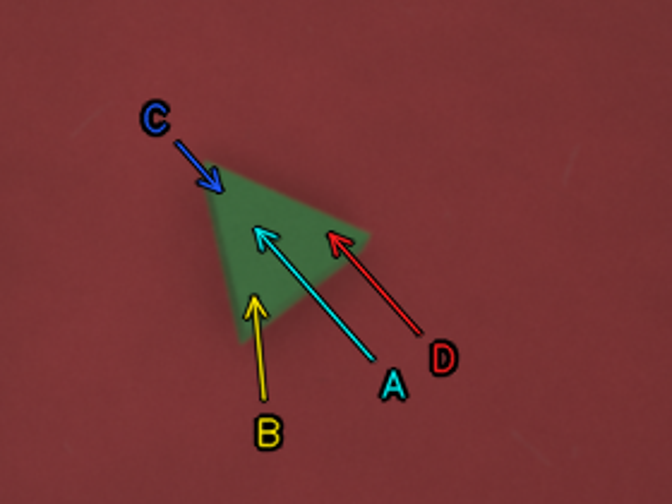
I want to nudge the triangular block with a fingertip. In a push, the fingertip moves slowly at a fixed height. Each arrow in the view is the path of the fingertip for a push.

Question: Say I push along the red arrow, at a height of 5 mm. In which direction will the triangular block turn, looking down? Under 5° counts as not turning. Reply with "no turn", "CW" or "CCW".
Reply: CCW
